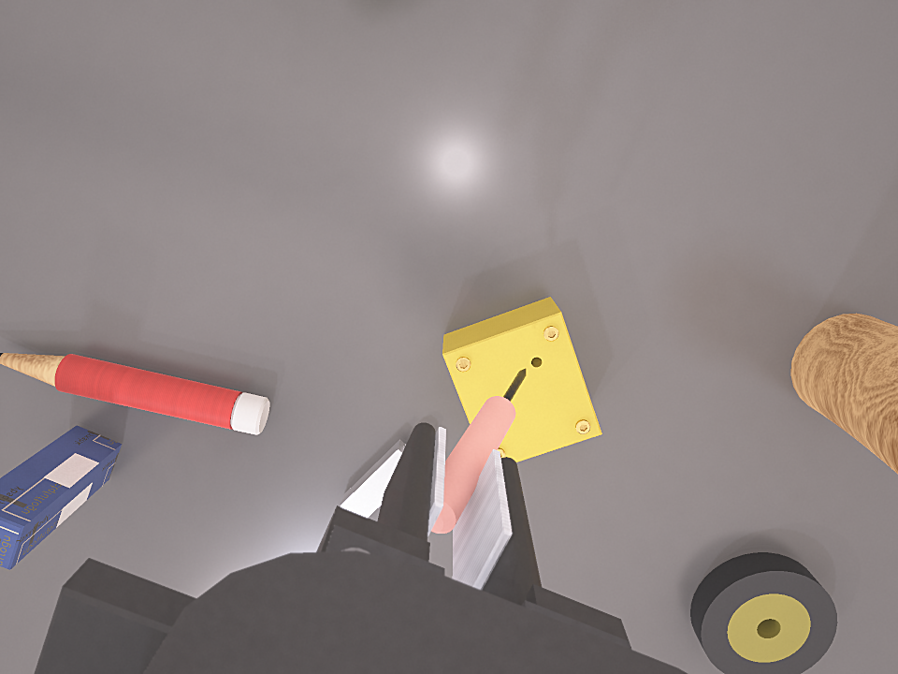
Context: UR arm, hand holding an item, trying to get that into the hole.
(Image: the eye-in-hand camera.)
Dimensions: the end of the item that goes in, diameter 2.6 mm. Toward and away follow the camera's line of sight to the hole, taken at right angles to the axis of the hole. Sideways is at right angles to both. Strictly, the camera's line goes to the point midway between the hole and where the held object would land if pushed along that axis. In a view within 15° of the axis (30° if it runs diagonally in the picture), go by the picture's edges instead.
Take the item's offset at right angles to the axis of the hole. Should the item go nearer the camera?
No
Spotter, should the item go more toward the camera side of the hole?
No
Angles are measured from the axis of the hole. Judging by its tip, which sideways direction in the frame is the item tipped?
Right
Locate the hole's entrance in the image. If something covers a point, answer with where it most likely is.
(536, 362)
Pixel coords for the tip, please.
(525, 368)
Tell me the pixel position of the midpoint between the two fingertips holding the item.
(449, 479)
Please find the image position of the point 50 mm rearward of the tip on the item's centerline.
(474, 451)
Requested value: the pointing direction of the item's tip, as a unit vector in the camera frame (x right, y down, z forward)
[0.36, -0.37, 0.85]
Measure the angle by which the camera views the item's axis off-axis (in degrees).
29°
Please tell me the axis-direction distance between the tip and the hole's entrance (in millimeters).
11.8 mm
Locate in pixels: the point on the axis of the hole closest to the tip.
(541, 373)
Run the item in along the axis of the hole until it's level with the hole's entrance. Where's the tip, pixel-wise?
(521, 357)
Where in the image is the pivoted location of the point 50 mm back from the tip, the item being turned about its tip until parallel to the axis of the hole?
(547, 434)
